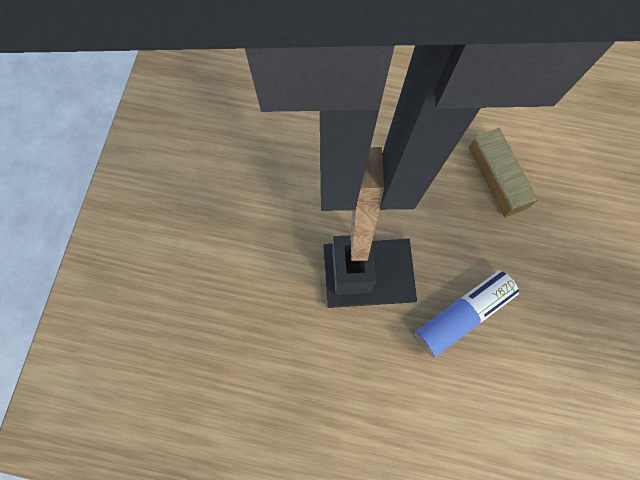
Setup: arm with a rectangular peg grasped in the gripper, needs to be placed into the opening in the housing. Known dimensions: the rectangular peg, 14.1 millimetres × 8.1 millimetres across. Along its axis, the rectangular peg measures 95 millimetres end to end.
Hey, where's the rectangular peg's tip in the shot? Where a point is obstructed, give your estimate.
(359, 246)
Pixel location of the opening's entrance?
(354, 258)
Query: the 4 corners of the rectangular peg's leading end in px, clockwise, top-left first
(350, 233), (366, 233), (367, 260), (351, 260)
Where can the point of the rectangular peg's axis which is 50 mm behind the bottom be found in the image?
(363, 213)
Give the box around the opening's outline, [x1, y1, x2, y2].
[344, 244, 364, 273]
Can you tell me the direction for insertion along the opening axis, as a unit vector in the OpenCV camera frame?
[0.01, 0.28, 0.96]
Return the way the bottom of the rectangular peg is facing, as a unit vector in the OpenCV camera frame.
[0.04, 0.28, 0.96]
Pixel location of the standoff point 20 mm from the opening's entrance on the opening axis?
(356, 249)
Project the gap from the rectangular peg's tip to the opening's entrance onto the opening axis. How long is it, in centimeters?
Can't tell exactly from nearly end-on: roughly 1.90 to 4.80 cm. A side view would settle it.
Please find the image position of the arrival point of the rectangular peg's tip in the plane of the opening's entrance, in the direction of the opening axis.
(355, 259)
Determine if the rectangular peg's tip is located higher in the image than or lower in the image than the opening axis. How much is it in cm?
Lower, 0.04 cm
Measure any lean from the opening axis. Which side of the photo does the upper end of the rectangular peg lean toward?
The left.
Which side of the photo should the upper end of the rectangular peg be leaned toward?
The right.
